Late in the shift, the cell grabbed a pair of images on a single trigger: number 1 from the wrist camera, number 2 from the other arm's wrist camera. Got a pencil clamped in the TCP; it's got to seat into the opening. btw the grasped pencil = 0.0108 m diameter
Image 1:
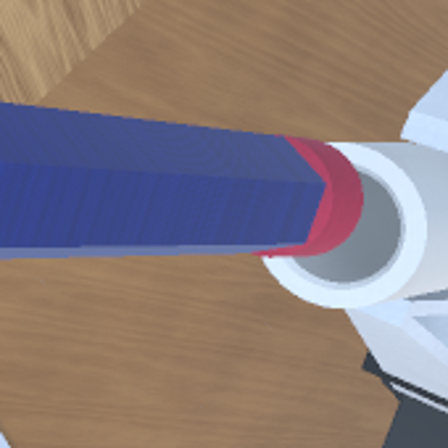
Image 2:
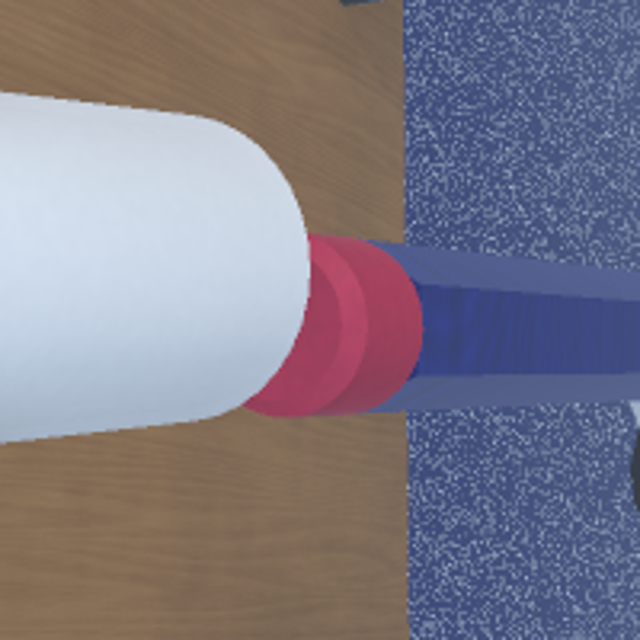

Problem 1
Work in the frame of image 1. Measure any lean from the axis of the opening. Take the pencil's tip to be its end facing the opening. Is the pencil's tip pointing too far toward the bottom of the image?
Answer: Yes
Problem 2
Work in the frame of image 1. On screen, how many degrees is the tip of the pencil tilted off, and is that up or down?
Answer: 2°, down
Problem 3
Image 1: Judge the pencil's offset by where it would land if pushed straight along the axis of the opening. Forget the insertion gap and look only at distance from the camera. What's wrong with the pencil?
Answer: Too close to the camera.
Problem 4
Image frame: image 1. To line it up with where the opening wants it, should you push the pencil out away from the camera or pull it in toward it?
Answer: Push out
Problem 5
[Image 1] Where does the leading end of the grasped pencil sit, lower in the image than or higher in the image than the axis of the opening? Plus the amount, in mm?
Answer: 3 mm higher
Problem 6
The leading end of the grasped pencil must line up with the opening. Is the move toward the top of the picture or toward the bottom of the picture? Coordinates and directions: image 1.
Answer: Down
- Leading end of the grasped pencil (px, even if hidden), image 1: [305, 197]
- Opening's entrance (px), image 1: [335, 225]
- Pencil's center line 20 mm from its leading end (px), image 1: [201, 192]
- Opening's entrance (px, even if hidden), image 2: [171, 267]
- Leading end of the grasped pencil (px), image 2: [270, 323]
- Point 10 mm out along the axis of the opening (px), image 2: [273, 268]
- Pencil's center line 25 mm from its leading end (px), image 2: [463, 330]
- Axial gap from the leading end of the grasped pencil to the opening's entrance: 10 mm
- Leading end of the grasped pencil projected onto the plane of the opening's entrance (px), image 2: [172, 327]
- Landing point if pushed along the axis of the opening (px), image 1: [346, 194]
